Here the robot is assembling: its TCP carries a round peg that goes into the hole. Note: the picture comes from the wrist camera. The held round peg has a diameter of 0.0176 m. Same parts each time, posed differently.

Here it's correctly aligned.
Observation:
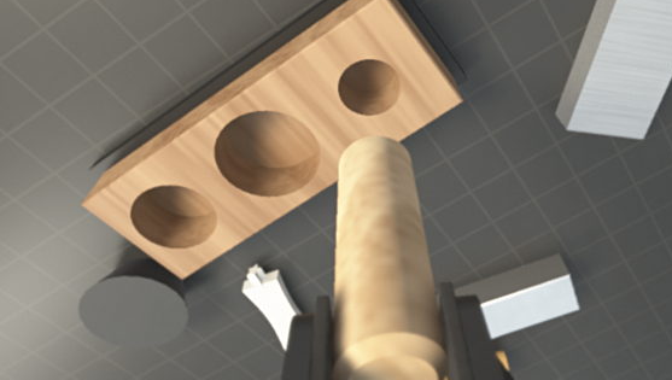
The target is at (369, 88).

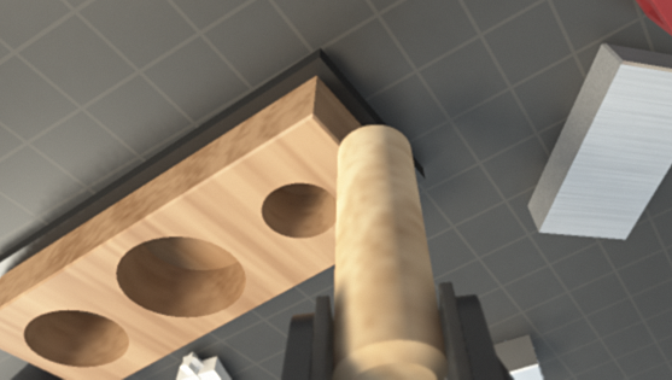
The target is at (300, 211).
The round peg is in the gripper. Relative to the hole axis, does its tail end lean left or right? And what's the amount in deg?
0 degrees

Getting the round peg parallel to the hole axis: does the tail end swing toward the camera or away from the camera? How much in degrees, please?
0 degrees

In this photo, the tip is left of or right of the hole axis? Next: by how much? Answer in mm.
18.2 mm right
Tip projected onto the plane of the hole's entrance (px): (374, 143)

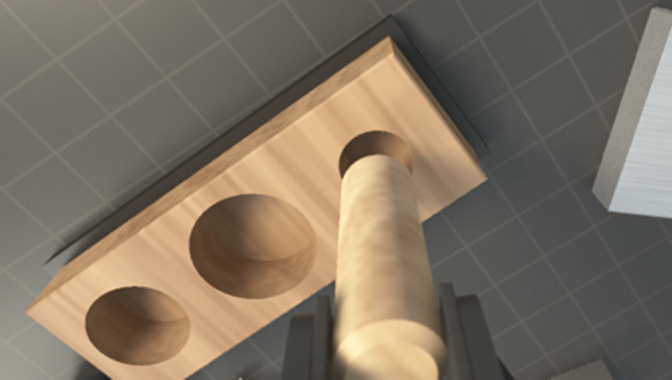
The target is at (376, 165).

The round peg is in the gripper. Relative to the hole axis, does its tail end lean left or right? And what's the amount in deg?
0 degrees

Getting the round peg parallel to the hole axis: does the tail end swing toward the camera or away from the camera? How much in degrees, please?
0 degrees

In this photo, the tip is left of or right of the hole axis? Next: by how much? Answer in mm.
0.1 mm left
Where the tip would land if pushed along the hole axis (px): (376, 166)

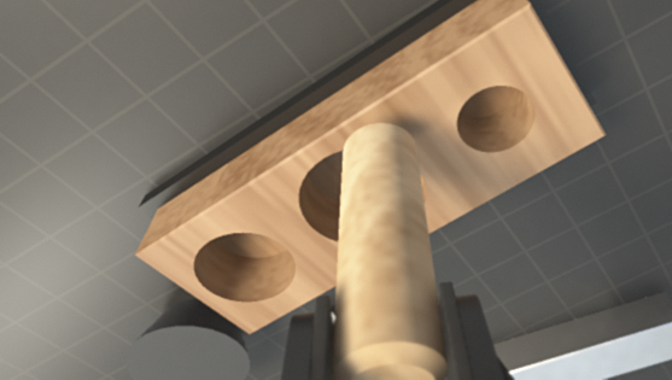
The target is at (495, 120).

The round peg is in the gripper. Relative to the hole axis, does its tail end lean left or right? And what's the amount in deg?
2 degrees left

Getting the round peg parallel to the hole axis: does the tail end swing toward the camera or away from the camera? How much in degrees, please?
3 degrees toward

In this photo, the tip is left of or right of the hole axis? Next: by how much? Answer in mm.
29.7 mm left
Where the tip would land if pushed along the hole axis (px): (379, 135)

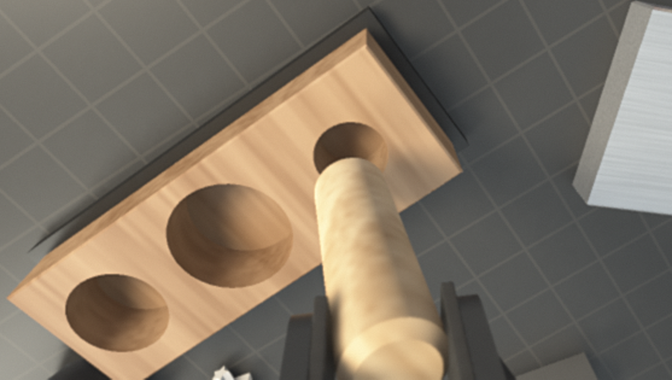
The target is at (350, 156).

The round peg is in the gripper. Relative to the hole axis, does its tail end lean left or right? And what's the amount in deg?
9 degrees right

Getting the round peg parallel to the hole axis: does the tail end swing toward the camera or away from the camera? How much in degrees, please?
2 degrees away

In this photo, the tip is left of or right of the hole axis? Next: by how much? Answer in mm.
0.1 mm right
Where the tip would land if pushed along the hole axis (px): (351, 164)

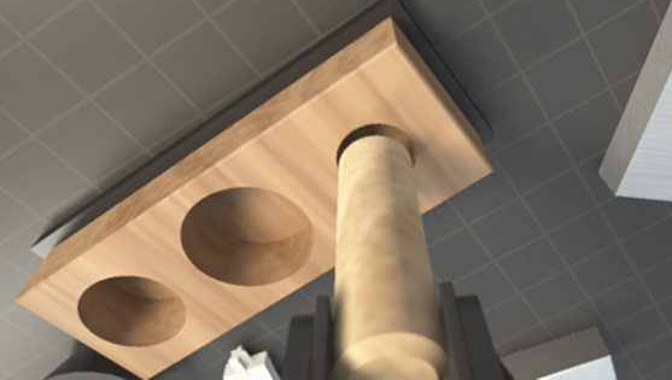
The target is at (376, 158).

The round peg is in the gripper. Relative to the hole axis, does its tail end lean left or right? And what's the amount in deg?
0 degrees

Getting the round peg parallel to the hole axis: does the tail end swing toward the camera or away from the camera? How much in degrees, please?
0 degrees

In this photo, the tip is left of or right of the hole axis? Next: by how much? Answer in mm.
0.4 mm left
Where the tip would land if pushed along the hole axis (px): (374, 156)

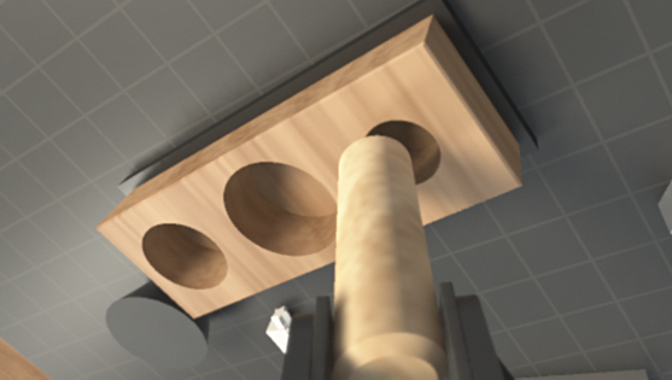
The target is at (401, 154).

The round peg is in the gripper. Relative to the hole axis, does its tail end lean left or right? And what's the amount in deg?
14 degrees right

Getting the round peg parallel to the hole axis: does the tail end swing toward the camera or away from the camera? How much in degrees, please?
5 degrees away

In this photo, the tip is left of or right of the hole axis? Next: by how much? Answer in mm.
5.6 mm left
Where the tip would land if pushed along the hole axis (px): (378, 151)

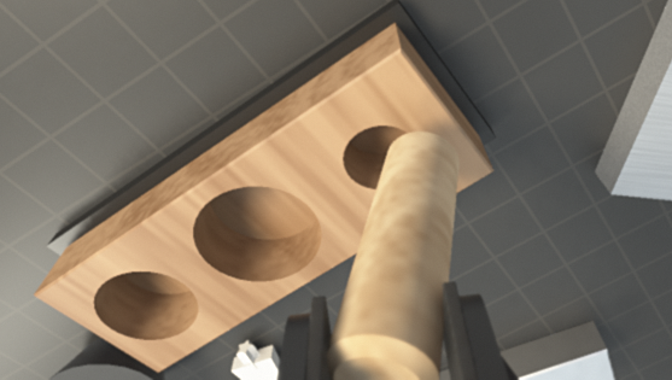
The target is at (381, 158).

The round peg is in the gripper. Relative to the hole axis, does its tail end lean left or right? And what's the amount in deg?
14 degrees left

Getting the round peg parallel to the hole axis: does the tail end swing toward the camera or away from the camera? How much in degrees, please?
0 degrees

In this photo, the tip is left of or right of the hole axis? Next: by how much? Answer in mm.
10.7 mm right
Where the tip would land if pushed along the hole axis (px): (419, 139)
